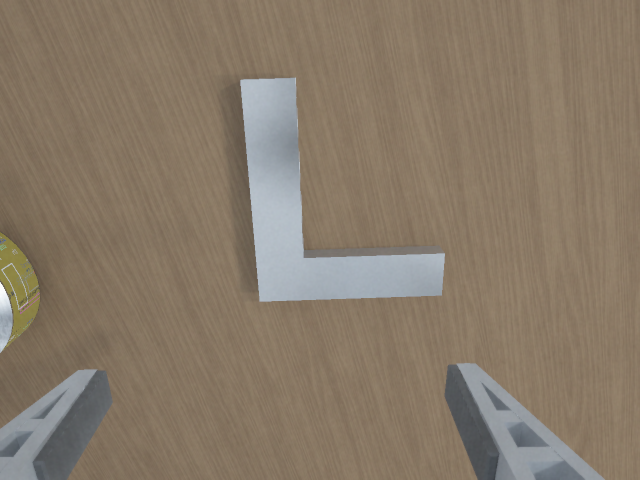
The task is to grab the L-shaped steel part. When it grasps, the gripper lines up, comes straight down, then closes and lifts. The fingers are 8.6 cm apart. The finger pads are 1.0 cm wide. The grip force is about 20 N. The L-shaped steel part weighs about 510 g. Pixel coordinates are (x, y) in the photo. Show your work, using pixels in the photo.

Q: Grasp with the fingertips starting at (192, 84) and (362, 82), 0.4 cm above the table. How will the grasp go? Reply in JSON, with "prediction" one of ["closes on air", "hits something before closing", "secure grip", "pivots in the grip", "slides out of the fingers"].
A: Way in: clear.
The fingers overlap it by 0.8 cm from their tips.
Width at the pads: 2.6 cm
Once gripped, the pads press on it head-on.
Weight: about 510 g
Center of mass: (316, 228), 8.1 cm horizontally from the middle of where it's gripped
That's more twist than the pads can resist.
Answer: {"prediction": "pivots in the grip"}
